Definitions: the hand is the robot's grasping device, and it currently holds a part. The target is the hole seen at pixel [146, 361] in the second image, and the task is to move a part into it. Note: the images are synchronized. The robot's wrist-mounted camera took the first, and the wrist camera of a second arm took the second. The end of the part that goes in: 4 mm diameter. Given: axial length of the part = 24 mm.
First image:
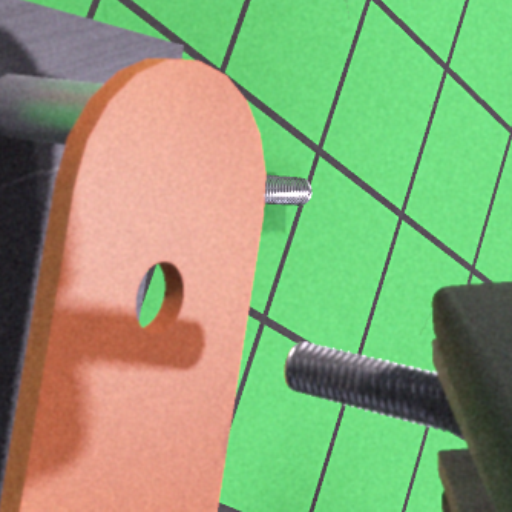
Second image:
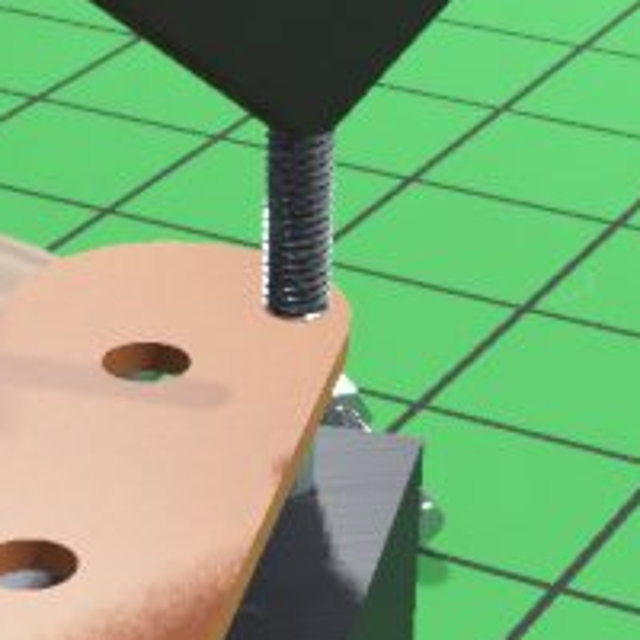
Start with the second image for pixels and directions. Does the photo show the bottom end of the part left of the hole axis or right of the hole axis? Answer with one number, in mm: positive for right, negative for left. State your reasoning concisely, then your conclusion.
Tip at (296, 308), hole at (146, 361)
Gap along the axis ≈ 6.5 mm
Pushed straight in, it lands at (293, 407)
Its miss has a component of 148.1 px right
Scale that way ≈ 16.61 px/mm
Offset = 148.1 / 16.61 = 8.9 mm
Final answer: +8.9
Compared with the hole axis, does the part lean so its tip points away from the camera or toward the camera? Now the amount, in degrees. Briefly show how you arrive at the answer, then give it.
If it were straight, the part would be seen about 65° from end-on
It's seen about 65° from end-on
Its rear end leans 65 - 65 = 0°
Final answer: 0 degrees
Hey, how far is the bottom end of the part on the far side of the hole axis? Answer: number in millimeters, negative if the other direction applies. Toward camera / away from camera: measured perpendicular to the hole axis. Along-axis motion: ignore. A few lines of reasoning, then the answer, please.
The second image: tip at (296, 308), hole at (146, 361)
The first image: tip at (298, 366), hole at (160, 297)
Let g be the gap along the axis, d the offset away from the second image's camera, and s the offset to the right in the second image
s ≈ 8.9 mm
In the second image it looks 3.1 mm out along the axis: 0.9 g + 0.44 d - 0.01 s = 3.1
In the first image it looks 2.8 mm across the axis (down is positive): -0.95 d - 0.32 s = 2.8
Solving: g = 6.4 mm, d = -5.9 mm
Final answer: -5.9
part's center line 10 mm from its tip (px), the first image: (407, 393)
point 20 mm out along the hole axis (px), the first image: (381, 348)
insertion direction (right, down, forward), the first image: [-0.75, -0.06, 0.65]
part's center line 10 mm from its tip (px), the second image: (300, 147)
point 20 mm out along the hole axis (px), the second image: (145, 50)
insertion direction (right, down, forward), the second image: [0.00, 0.87, 0.49]
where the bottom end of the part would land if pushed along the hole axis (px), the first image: (233, 350)
